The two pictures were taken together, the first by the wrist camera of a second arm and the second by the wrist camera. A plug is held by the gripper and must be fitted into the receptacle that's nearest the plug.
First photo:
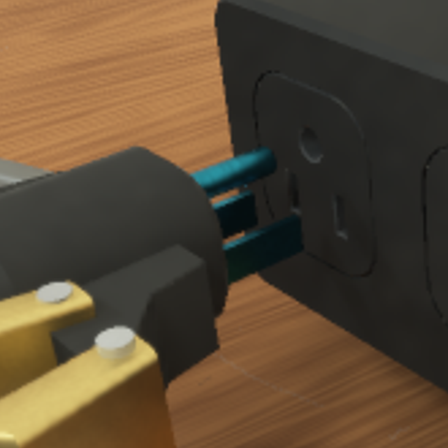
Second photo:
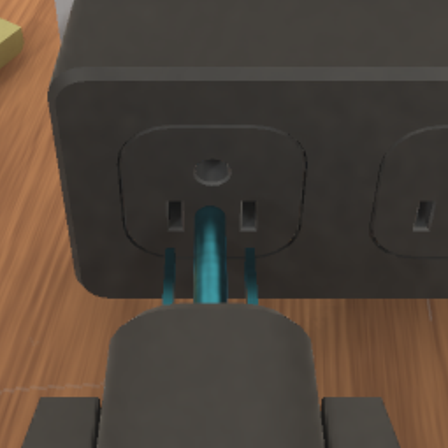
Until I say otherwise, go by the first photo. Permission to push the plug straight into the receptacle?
Yes. It's lined up and straight, so push it straight in.
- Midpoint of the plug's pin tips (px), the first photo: (274, 191)
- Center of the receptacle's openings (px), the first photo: (313, 176)
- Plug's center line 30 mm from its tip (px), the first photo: (112, 258)
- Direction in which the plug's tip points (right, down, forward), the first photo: [0.73, -0.39, 0.57]
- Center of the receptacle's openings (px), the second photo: (212, 196)
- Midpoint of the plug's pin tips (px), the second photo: (210, 238)
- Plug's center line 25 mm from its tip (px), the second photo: (210, 412)
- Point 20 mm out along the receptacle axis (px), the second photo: (212, 313)
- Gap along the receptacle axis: 7.9 mm
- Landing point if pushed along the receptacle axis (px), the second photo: (210, 196)
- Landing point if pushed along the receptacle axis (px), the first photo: (311, 176)

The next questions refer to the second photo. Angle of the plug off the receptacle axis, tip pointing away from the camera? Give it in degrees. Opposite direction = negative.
0
